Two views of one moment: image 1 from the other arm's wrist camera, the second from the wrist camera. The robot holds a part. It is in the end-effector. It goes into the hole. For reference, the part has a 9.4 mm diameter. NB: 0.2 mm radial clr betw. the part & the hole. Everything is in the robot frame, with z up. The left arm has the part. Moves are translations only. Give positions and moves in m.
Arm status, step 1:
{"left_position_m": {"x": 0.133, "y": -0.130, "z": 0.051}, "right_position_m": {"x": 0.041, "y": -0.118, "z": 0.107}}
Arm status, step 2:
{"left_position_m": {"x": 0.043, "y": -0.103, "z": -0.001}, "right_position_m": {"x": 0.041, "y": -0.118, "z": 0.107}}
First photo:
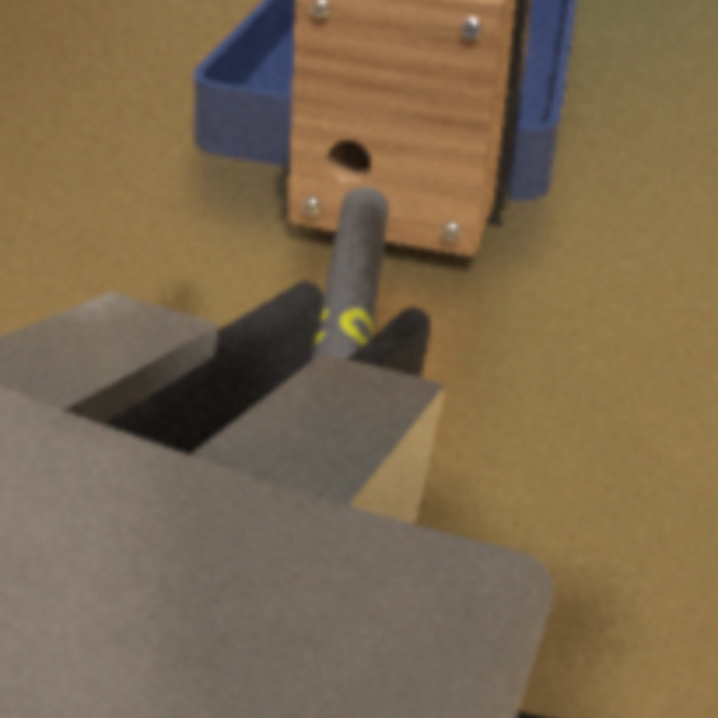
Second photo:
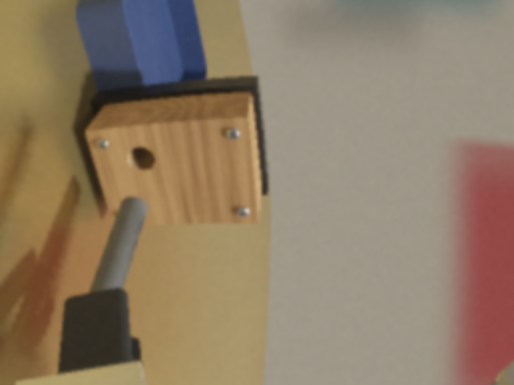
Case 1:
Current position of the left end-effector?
{"x": 0.043, "y": -0.103, "z": -0.001}
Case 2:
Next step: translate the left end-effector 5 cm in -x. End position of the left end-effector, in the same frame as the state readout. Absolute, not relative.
{"x": -0.007, "y": -0.103, "z": -0.001}
